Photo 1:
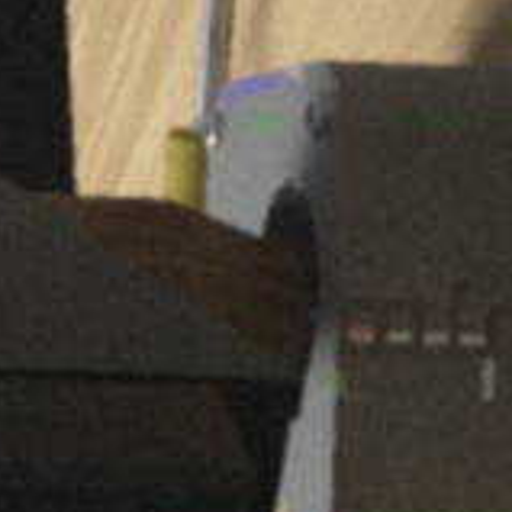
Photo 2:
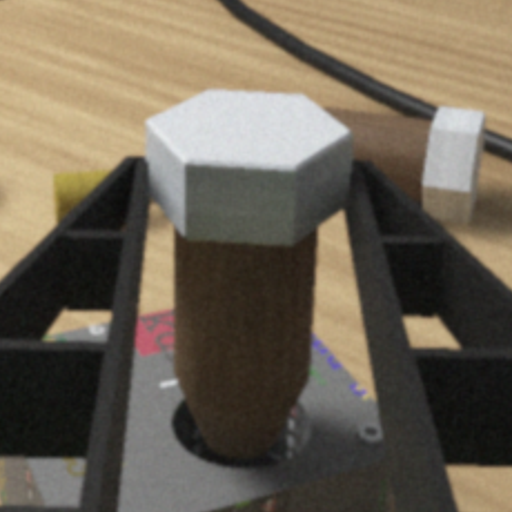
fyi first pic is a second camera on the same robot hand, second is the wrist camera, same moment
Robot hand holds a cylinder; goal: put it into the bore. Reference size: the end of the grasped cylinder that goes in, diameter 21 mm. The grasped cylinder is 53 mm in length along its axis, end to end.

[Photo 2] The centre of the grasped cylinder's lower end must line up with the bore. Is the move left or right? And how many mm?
0 mm
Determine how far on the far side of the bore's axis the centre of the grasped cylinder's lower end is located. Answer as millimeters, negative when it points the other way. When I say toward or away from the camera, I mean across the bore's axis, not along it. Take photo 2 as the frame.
-3
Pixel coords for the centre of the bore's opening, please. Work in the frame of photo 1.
(285, 290)
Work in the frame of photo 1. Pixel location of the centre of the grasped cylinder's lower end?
(291, 308)
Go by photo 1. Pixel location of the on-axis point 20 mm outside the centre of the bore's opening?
(87, 283)
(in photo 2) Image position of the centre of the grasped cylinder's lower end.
(239, 434)
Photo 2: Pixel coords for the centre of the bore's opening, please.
(241, 422)
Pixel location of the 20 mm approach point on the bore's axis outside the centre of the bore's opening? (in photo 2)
(244, 315)
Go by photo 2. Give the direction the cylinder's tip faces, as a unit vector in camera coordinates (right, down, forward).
[-0.01, 0.92, 0.39]
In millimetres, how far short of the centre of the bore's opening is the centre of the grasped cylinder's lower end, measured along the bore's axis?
0 mm
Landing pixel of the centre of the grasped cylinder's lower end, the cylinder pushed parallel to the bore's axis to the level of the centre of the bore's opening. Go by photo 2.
(239, 435)
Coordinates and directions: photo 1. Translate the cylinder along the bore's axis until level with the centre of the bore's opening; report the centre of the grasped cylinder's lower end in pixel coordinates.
(293, 308)
